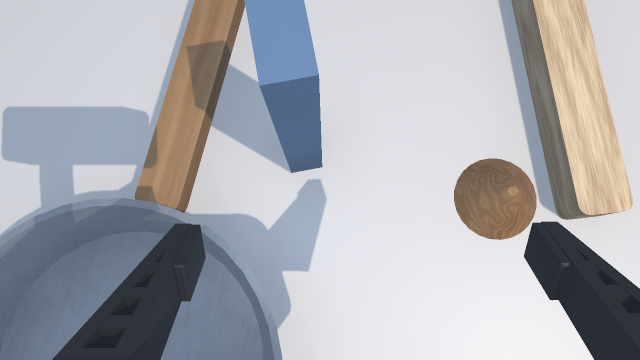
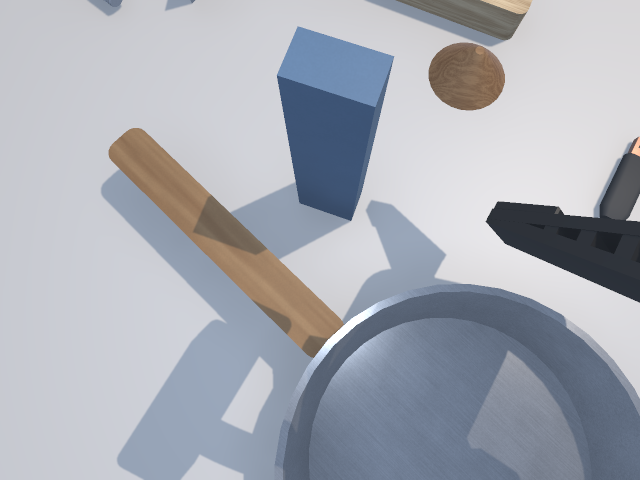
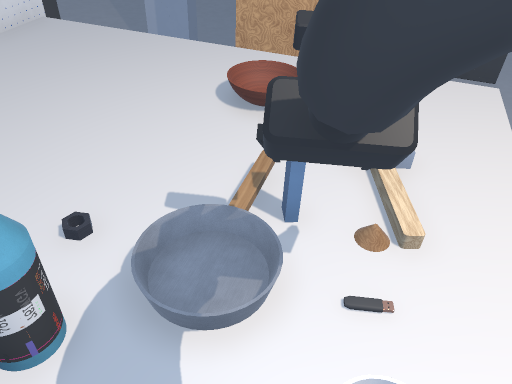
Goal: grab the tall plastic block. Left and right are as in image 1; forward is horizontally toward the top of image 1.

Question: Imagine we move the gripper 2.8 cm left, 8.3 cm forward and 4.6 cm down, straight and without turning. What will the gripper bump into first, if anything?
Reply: Nothing

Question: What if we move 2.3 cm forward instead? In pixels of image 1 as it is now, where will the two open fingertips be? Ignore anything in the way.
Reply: (207, 154) and (519, 152)

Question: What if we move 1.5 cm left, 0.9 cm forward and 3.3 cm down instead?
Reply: (186, 220) and (435, 218)

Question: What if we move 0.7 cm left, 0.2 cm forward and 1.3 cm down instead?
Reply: (193, 237) and (483, 236)
